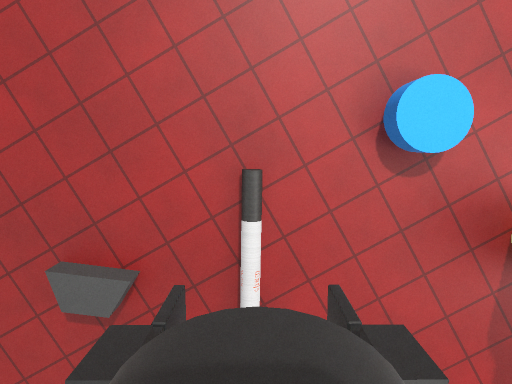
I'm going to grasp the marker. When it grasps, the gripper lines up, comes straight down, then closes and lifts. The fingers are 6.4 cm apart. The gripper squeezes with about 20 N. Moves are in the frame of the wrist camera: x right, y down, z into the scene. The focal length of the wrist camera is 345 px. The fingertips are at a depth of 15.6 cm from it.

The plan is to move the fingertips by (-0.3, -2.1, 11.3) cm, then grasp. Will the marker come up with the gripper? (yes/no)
no

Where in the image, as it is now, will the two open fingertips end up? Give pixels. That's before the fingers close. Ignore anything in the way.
(211, 230) and (293, 230)
